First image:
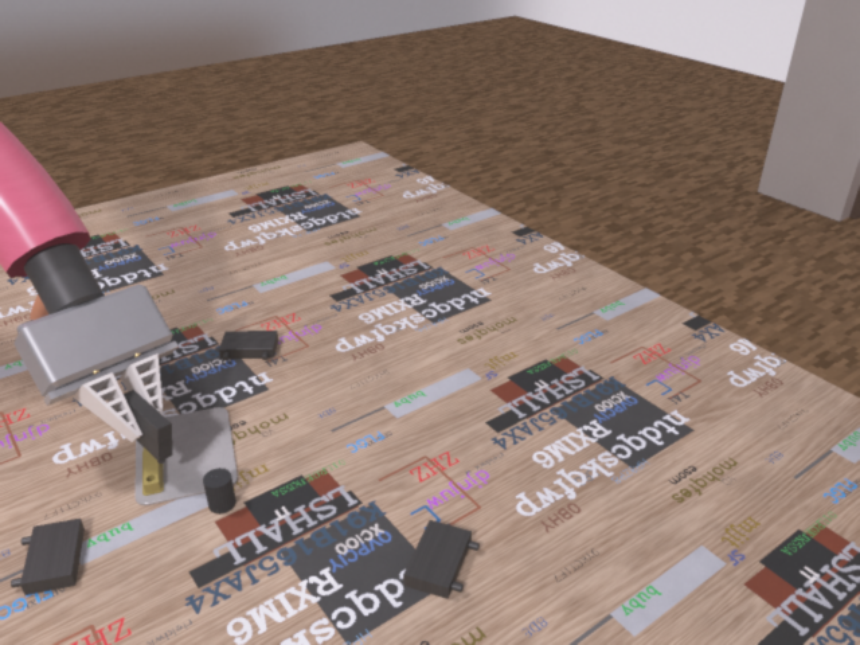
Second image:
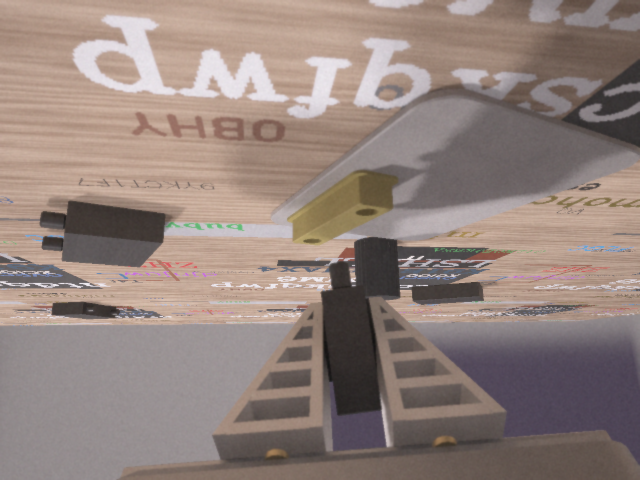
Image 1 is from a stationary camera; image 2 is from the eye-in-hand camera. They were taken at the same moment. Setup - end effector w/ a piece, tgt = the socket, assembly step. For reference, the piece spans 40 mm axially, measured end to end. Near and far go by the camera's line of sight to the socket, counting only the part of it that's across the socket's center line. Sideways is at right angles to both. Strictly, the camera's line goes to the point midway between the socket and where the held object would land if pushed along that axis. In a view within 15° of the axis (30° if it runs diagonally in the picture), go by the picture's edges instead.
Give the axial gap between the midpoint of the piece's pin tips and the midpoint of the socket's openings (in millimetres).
14.1 mm
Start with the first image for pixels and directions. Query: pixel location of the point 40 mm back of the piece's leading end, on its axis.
(145, 409)
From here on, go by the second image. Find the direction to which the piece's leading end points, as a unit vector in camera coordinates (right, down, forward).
[-0.14, -0.98, 0.17]
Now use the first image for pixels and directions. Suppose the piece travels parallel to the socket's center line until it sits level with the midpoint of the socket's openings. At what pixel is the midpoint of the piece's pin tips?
(151, 462)
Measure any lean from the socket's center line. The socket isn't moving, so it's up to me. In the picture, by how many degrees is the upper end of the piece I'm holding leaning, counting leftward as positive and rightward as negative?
-8°
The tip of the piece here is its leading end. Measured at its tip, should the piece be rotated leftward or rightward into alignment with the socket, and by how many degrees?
Rightward, 8°
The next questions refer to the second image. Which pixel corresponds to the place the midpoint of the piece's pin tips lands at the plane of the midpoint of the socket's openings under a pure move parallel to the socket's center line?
(338, 228)
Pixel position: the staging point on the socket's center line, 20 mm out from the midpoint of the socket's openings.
(338, 286)
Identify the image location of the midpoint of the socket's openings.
(336, 228)
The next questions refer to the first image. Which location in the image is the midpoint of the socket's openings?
(150, 462)
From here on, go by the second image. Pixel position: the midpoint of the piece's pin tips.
(339, 269)
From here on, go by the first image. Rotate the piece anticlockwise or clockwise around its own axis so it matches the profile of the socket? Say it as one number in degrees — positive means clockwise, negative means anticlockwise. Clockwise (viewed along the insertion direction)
31
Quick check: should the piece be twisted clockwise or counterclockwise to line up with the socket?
clockwise
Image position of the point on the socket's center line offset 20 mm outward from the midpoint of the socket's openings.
(145, 443)
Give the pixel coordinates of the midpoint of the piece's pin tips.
(147, 448)
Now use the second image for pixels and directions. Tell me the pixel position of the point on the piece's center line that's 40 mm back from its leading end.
(357, 393)
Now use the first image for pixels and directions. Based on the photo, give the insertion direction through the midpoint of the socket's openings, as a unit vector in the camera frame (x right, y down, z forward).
[0.00, 0.84, 0.54]
